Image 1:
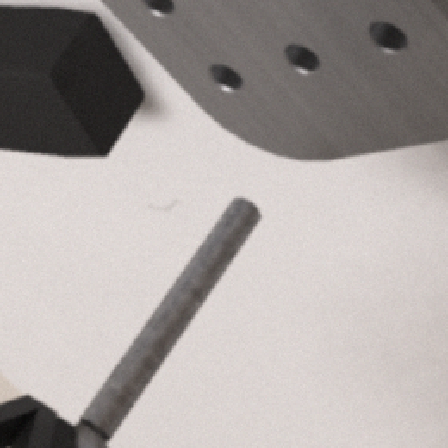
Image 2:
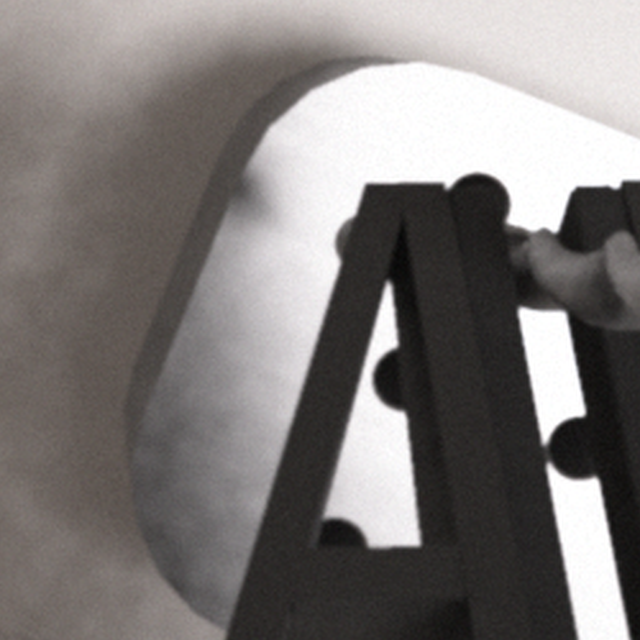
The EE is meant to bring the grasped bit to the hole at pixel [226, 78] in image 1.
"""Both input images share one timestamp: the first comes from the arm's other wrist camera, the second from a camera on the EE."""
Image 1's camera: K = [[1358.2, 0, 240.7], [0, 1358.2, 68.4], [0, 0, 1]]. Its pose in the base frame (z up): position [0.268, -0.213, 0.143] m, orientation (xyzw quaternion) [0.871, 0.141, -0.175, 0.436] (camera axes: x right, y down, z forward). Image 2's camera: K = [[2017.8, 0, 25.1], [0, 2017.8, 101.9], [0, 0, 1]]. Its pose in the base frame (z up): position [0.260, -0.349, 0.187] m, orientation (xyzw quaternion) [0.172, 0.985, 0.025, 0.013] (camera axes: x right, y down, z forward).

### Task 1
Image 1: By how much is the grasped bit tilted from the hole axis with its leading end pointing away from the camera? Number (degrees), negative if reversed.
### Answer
-5
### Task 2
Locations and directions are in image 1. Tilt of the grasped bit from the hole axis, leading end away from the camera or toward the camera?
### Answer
Toward
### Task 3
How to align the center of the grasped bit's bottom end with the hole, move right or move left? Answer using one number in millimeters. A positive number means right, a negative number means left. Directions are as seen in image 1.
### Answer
-8.6
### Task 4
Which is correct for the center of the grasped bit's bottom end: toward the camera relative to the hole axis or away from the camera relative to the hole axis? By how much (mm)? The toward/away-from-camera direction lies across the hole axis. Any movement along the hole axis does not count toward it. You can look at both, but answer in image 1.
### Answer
Away, 0.4 mm
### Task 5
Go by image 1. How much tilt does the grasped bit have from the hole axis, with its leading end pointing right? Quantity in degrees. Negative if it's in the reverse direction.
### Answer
5
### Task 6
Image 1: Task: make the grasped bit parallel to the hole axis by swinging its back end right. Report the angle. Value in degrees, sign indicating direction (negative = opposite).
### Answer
5
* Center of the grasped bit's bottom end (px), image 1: (248, 206)
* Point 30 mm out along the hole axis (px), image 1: (84, 311)
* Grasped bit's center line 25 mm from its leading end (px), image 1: (105, 413)
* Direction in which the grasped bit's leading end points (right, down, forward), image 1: [0.52, -0.70, 0.49]
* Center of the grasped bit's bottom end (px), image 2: (364, 243)
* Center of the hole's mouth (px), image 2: (477, 205)
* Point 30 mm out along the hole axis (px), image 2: (614, 274)
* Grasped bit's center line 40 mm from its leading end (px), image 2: (624, 281)
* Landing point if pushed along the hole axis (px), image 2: (335, 220)
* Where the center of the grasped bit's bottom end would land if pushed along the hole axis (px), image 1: (295, 121)
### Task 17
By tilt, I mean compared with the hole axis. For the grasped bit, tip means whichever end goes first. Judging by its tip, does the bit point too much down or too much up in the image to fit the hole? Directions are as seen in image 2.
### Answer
down
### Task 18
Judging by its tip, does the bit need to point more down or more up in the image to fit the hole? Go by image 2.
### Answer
up
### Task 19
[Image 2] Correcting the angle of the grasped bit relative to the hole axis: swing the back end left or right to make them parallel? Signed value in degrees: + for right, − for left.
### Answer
-4
